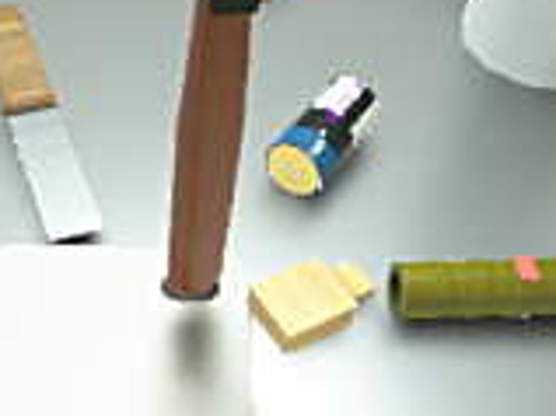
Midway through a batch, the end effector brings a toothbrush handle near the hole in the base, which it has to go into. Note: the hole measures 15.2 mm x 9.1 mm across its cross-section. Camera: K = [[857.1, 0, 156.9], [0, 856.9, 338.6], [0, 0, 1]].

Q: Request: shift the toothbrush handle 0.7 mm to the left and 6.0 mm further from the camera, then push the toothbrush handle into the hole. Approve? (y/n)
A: No. Roll the toothbrush handle 28° clockwise, as seen from its upper end. Then make that move, and guide it straight in.
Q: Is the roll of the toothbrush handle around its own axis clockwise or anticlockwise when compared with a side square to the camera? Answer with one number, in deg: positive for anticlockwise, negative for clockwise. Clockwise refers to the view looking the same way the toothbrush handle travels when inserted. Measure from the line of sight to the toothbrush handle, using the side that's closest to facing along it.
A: 33
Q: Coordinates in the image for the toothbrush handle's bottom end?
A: (193, 286)
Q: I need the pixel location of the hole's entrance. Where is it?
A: (190, 287)
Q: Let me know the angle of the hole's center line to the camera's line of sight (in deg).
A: 39
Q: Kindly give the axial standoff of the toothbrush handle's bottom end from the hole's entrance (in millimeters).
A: 7.8
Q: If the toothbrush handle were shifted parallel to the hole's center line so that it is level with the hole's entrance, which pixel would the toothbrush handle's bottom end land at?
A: (191, 306)
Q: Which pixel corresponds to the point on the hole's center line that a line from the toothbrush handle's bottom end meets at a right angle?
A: (191, 266)
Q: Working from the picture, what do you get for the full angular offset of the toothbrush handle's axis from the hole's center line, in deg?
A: 1
